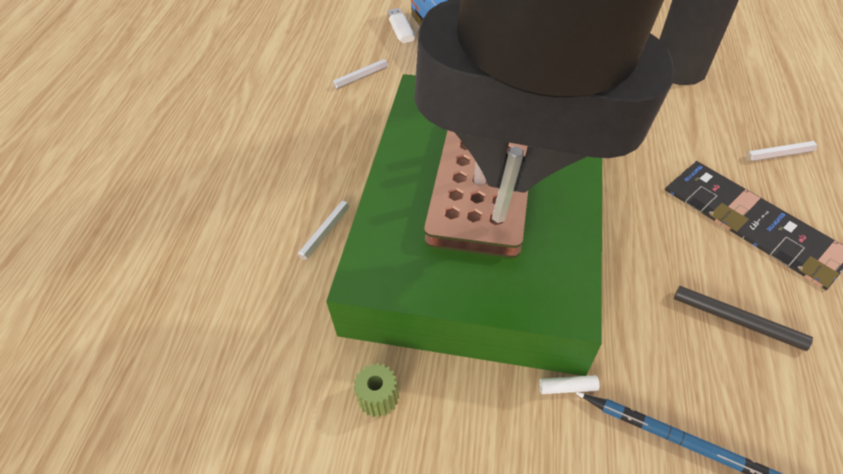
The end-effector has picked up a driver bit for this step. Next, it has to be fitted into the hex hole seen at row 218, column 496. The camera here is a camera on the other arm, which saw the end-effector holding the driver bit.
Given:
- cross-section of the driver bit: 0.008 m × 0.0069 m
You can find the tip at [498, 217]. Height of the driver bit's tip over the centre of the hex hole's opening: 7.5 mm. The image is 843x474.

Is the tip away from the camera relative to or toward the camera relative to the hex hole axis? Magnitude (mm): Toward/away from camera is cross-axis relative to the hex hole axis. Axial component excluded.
Toward, 5.8 mm

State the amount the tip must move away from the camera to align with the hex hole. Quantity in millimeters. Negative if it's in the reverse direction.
5.8

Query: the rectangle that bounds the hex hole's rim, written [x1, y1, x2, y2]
[489, 212, 503, 223]

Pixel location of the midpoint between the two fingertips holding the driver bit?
[506, 187]

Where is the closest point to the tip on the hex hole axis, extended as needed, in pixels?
[497, 209]

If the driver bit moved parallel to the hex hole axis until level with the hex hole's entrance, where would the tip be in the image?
[497, 226]
